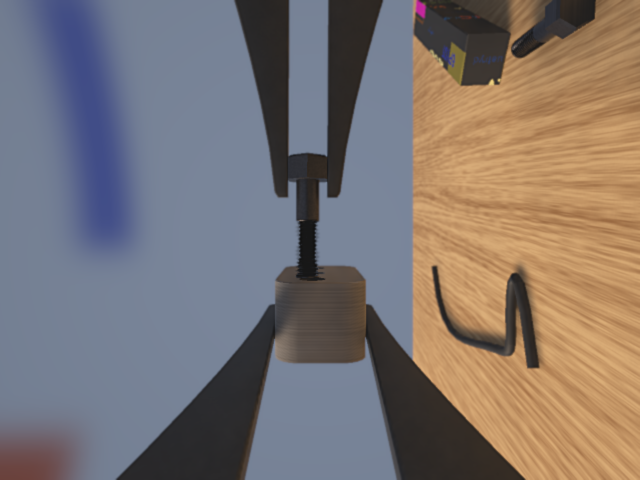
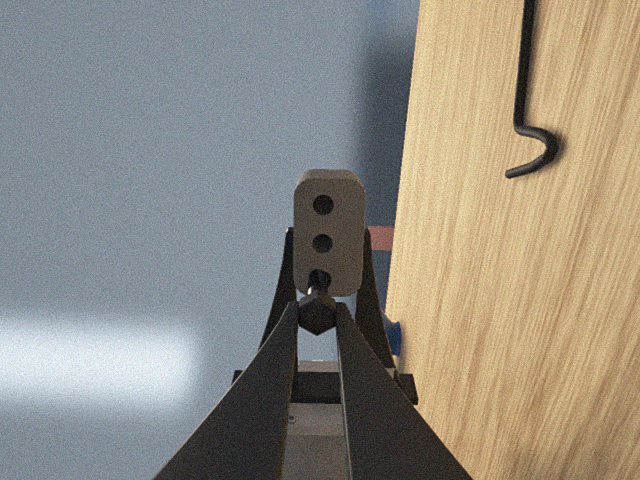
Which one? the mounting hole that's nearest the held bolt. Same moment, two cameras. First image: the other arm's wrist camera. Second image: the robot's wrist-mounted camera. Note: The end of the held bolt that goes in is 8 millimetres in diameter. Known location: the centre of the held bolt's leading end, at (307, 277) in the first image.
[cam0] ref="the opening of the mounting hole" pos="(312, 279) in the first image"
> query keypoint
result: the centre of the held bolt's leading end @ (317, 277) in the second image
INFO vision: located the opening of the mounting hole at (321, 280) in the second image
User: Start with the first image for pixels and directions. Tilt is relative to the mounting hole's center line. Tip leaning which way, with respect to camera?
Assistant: Toward the camera.
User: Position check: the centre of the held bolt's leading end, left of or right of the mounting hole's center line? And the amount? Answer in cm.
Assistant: Left, 0.16 cm
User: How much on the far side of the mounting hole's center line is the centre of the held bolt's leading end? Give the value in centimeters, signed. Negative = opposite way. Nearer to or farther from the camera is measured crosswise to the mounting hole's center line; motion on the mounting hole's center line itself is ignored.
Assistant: 0.16
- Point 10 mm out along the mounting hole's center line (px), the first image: (312, 248)
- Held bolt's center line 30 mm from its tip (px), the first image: (307, 185)
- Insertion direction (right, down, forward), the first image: [0.00, 1.00, 0.04]
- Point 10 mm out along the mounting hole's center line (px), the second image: (321, 289)
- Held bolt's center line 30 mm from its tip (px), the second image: (317, 306)
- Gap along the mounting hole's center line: 0.03 cm
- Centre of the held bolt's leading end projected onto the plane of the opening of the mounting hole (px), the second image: (317, 276)
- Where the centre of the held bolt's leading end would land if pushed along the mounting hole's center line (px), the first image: (307, 278)
